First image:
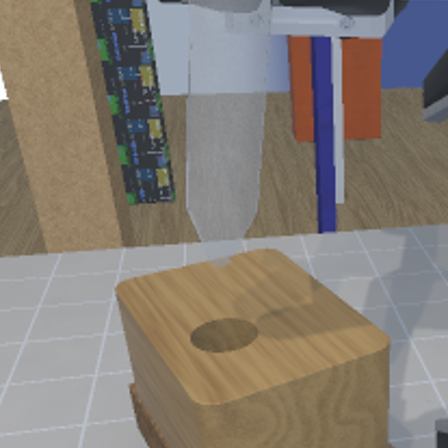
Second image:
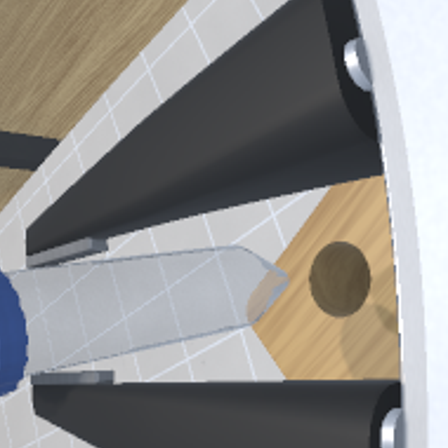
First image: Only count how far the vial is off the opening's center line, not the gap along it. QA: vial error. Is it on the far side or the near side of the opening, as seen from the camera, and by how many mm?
Near side, 2 mm

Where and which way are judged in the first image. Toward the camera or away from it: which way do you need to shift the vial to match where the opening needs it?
Away

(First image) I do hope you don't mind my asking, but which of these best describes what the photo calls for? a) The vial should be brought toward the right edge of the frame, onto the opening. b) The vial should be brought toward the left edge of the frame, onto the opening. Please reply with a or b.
b

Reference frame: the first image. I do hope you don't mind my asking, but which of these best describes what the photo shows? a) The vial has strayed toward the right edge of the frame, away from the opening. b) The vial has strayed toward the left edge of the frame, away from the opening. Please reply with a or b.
a

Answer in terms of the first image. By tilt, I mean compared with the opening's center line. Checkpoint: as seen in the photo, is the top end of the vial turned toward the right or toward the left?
right

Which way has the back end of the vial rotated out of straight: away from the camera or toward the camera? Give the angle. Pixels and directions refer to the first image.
Toward the camera, 3°
